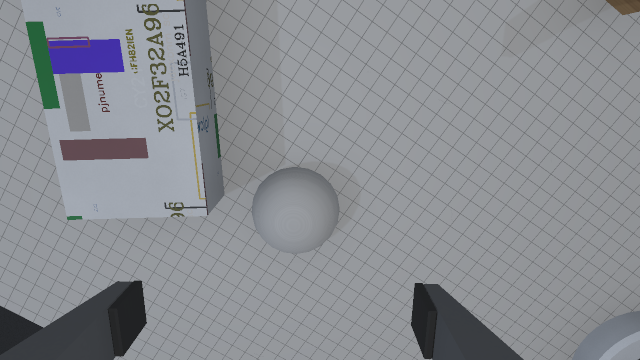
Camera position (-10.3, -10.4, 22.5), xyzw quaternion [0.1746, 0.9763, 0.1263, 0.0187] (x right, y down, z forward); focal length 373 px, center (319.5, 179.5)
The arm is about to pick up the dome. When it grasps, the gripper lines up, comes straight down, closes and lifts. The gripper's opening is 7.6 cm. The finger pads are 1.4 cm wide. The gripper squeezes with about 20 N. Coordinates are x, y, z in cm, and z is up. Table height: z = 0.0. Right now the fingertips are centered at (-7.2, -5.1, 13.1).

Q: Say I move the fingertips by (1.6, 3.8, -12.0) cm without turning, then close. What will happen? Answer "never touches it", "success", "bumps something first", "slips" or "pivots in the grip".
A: slips
